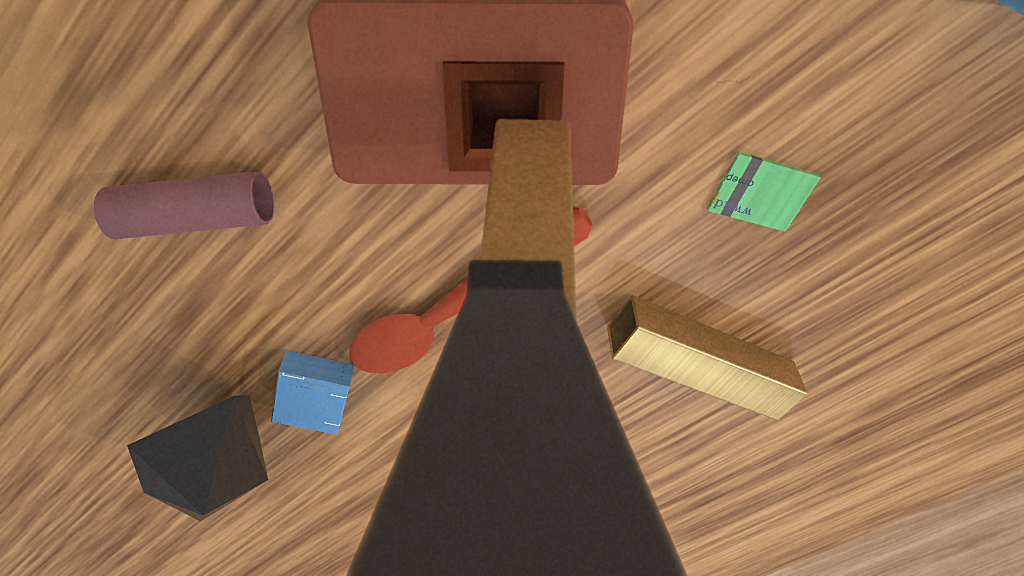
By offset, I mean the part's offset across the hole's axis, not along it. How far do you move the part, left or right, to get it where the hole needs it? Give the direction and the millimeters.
8.1 mm left
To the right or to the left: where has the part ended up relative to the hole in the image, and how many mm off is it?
To the right, 8.1 mm
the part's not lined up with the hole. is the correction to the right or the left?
to the left
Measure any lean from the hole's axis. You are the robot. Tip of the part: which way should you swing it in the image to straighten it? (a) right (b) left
b
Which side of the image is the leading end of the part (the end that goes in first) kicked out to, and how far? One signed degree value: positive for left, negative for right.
-2°
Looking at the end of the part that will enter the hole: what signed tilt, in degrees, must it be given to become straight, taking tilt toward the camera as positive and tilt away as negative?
-4°
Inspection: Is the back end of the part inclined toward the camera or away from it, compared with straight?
The back end is inclined 4° away from the camera.
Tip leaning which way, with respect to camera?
Toward the camera.
